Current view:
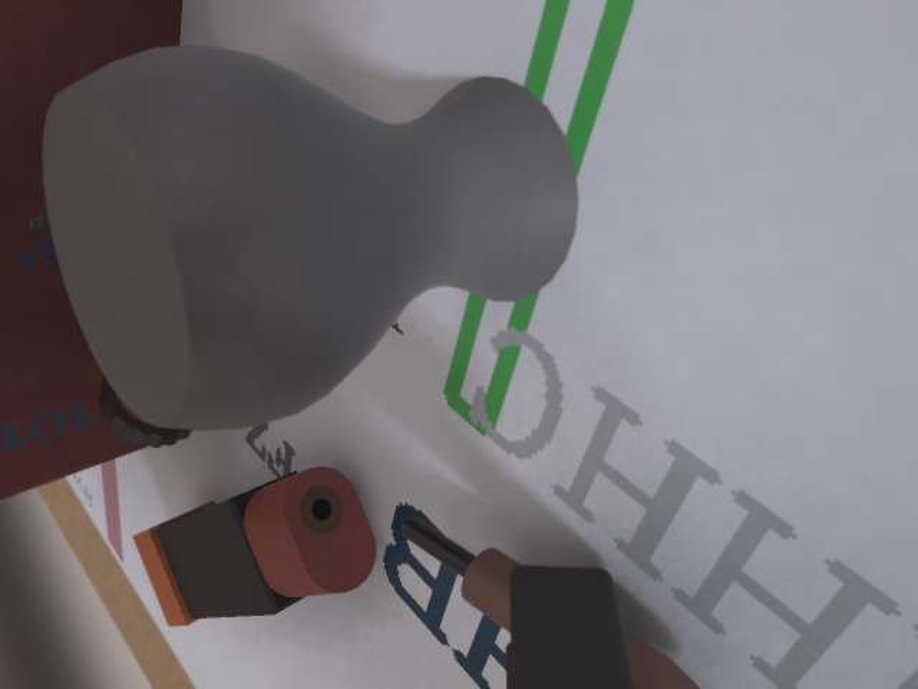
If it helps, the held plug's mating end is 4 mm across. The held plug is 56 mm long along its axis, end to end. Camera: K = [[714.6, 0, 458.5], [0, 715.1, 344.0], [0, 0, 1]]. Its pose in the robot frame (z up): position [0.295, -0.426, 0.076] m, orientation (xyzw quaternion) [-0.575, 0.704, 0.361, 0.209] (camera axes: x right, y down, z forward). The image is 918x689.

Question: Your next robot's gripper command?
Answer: Tilt the held plug's rear end 34.8° up in the image and 9.3° towards the camera, pivoting on its tip. Shift the held plug 7 mm up in the image and 4 mm towards the camera. Then slide it straight in.
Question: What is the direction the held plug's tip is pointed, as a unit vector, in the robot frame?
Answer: [0.38, 0.93, 0.01]
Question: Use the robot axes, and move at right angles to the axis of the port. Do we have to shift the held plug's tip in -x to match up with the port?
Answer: No
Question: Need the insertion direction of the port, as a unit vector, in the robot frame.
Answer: [-0.24, 0.97, 0.00]
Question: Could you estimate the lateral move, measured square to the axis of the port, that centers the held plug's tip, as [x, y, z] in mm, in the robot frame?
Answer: [7.2, 1.8, 2.4]
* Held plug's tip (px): (407, 525)
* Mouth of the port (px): (321, 509)
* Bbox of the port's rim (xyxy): [311, 498, 331, 520]
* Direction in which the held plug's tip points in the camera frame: [-0.71, -0.29, 0.64]
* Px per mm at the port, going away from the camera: 4.6
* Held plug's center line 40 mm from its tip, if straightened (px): (562, 491)
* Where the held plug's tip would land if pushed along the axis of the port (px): (345, 538)
